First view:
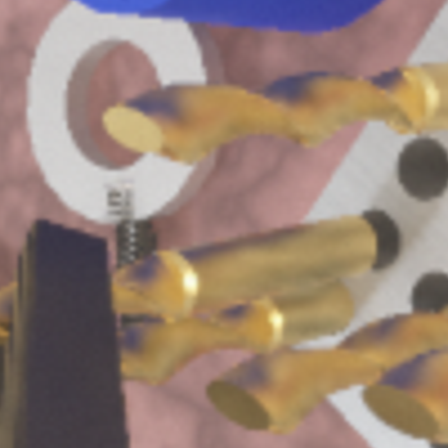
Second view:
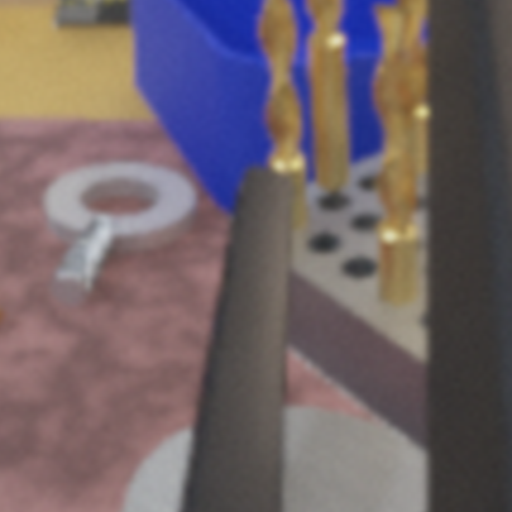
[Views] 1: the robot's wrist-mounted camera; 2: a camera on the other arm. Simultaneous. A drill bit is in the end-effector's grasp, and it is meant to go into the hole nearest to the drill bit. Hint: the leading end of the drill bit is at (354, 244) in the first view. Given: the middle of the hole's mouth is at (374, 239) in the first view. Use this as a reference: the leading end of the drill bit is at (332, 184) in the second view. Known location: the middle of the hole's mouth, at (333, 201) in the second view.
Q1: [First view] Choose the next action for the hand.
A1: It's lined up and straight, so push it straight in.
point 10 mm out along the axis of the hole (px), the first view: (333, 249)
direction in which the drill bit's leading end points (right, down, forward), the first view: [0.70, -0.17, 0.70]
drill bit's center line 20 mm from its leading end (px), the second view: (329, 110)
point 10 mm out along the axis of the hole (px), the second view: (332, 166)
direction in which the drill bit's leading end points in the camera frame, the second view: [0.01, 0.92, 0.38]
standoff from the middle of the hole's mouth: 4.9 mm
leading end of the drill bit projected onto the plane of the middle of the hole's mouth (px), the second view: (333, 201)
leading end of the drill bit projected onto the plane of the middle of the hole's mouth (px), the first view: (374, 239)
